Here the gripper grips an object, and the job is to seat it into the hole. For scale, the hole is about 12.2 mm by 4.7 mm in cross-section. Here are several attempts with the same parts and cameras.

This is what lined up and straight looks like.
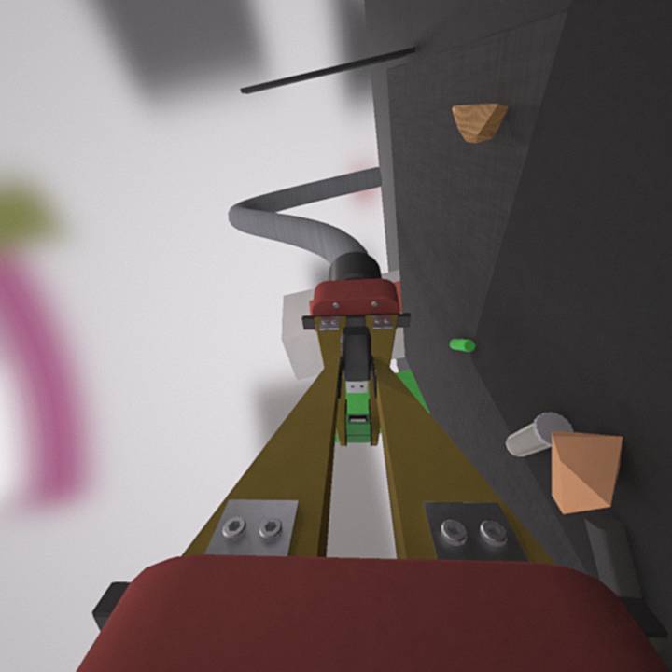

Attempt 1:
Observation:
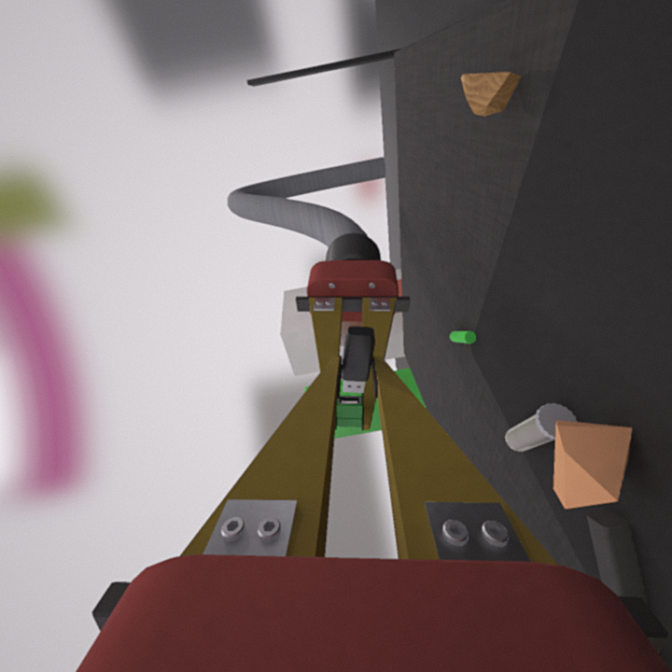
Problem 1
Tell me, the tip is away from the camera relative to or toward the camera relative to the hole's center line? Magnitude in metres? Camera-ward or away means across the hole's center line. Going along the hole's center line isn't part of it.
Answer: 0.0007 m away
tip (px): (353, 389)
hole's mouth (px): (349, 400)
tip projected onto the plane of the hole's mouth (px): (353, 399)

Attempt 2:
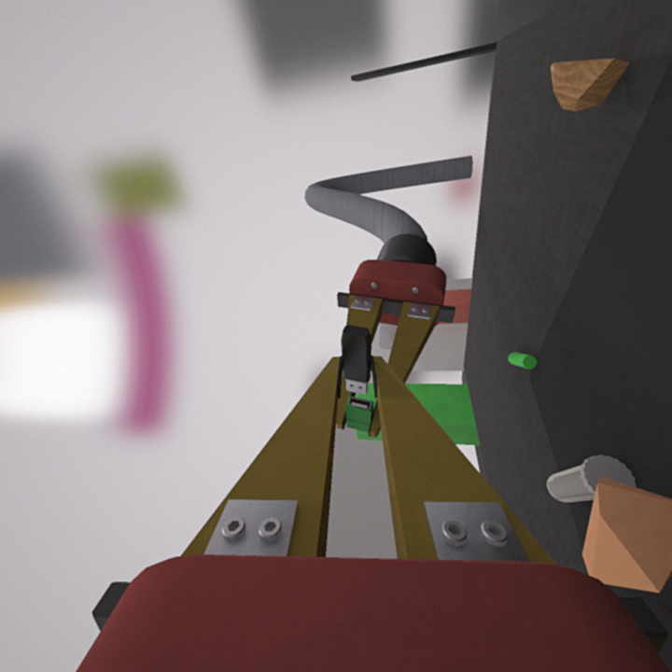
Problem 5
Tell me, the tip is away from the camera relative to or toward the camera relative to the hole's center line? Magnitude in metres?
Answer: 0.0039 m away
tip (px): (357, 390)
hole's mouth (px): (359, 403)
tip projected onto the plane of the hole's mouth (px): (357, 397)

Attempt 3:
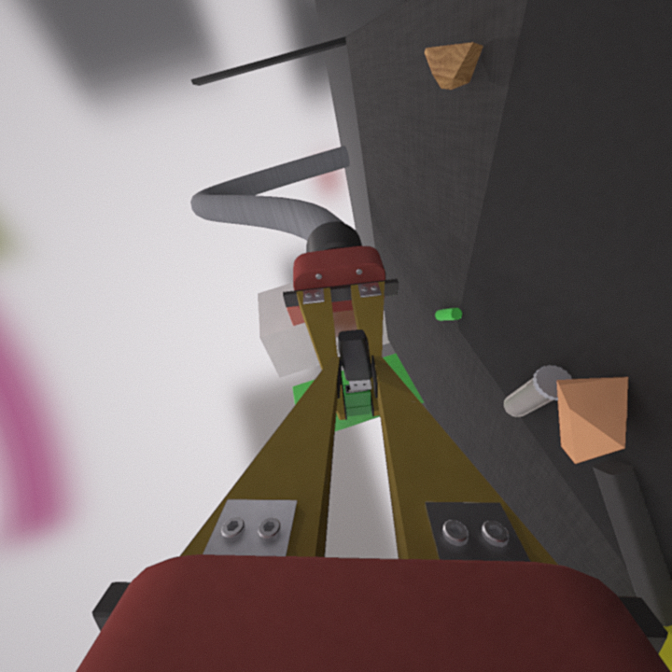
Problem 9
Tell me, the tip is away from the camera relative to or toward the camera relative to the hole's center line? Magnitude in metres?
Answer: 0.0001 m away
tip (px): (361, 386)
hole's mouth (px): (356, 387)
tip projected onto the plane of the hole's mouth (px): (361, 387)

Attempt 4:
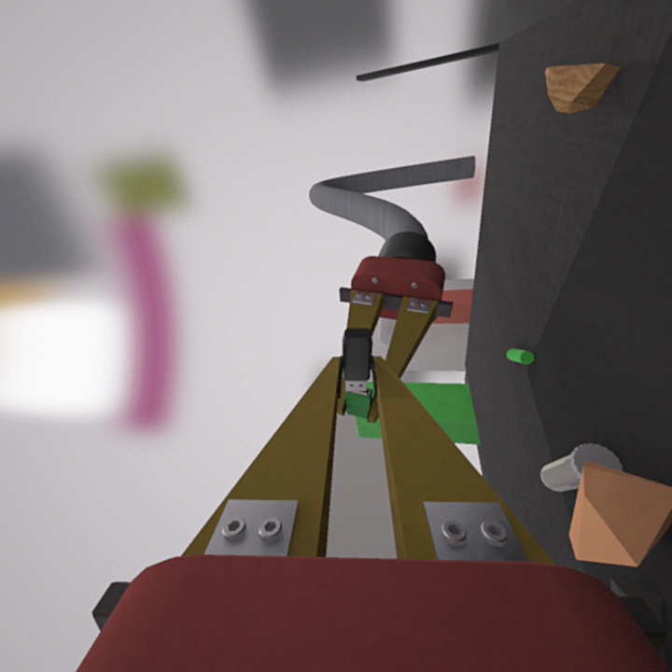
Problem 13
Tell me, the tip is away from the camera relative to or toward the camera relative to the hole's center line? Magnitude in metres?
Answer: 0.0060 m toward
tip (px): (356, 388)
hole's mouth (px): (359, 390)
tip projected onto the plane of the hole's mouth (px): (356, 398)

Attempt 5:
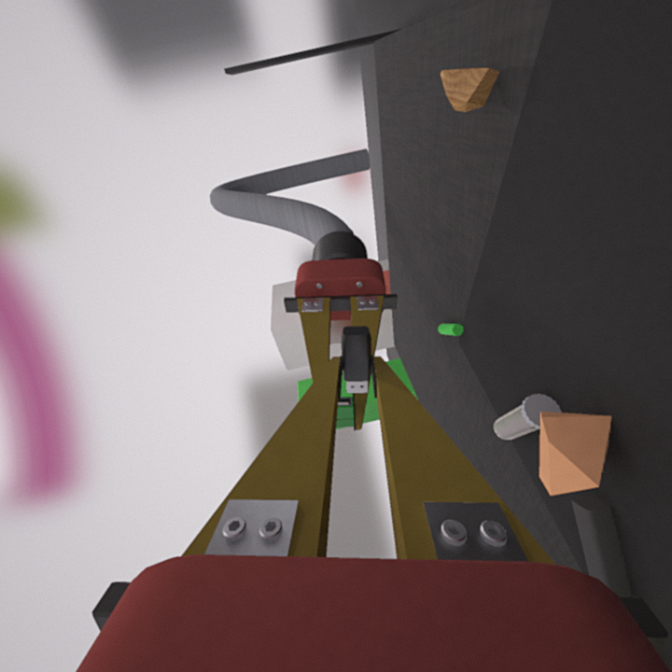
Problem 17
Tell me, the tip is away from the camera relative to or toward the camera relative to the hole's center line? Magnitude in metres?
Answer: 0.0005 m toward
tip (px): (357, 390)
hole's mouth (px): (340, 401)
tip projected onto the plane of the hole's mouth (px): (357, 401)

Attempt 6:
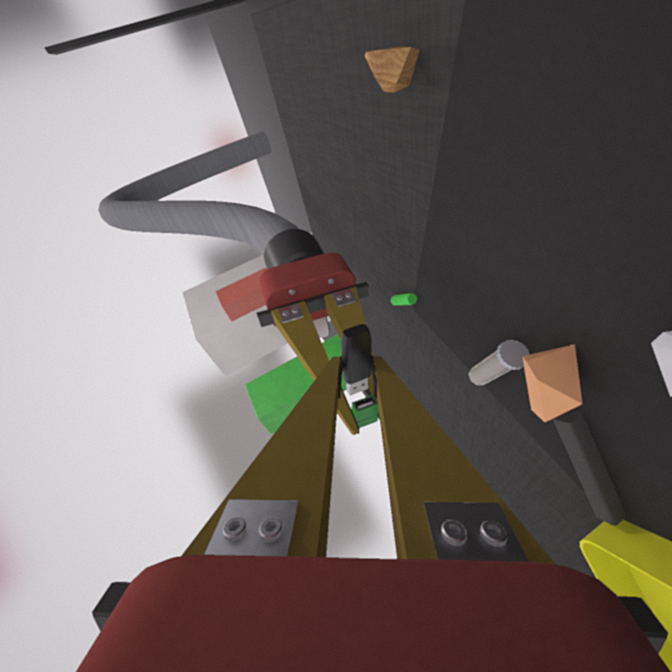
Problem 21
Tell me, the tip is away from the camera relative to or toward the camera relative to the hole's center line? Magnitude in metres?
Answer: 0.0004 m toward
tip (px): (357, 390)
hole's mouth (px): (364, 403)
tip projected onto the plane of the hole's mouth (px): (357, 403)

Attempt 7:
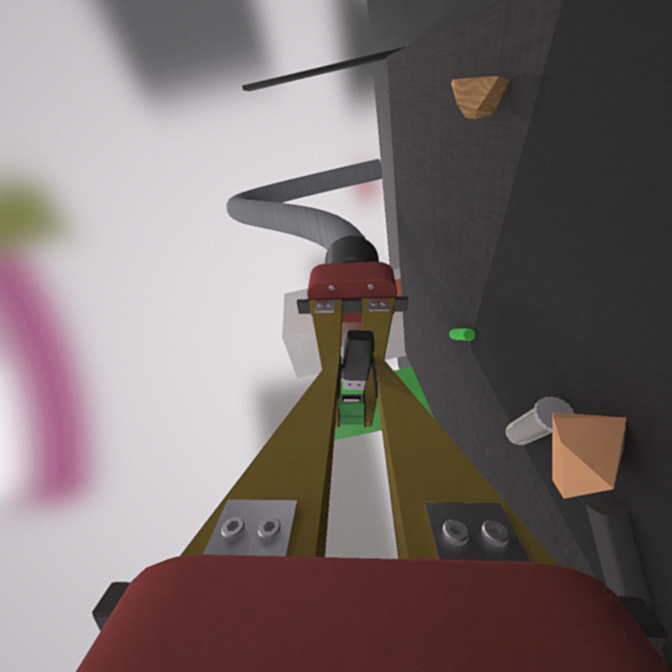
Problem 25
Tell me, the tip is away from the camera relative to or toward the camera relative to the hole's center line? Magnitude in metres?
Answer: 0.0018 m toward
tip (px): (353, 386)
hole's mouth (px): (351, 398)
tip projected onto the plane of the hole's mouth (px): (354, 400)
